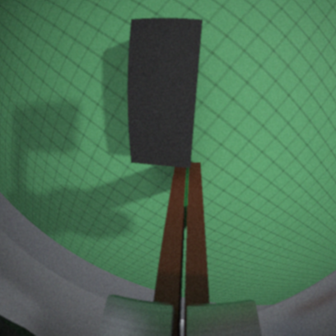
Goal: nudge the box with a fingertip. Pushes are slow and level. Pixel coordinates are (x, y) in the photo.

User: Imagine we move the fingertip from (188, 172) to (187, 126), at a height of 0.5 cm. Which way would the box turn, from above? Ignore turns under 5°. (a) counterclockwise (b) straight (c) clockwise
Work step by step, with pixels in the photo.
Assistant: In the photo, it goes mostly up.
The center of mass is at (166, 91).
The push's line passes right of the center of mass.
Pushing up, right of the center of mass, turns it counterclockwise.
Answer: a
